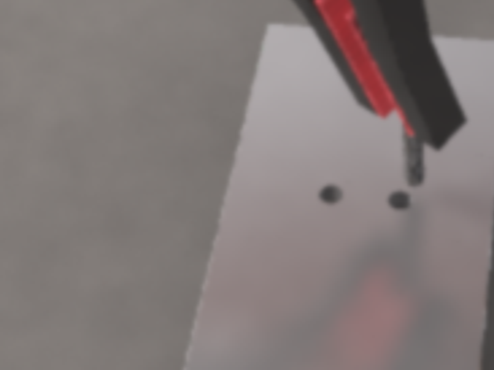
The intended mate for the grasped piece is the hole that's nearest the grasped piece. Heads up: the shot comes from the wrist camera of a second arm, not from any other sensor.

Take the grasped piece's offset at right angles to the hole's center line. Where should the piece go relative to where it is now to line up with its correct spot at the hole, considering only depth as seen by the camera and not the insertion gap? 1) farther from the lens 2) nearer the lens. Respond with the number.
2
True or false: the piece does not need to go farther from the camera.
True
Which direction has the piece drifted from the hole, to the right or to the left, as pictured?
It has drifted to the right.
